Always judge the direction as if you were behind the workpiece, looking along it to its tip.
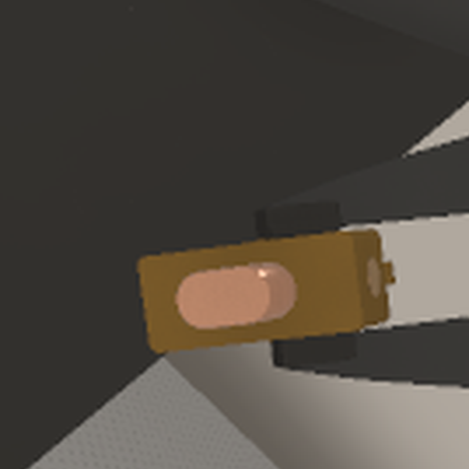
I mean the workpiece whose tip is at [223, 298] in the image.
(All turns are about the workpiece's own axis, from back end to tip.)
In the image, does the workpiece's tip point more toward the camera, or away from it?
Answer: Toward
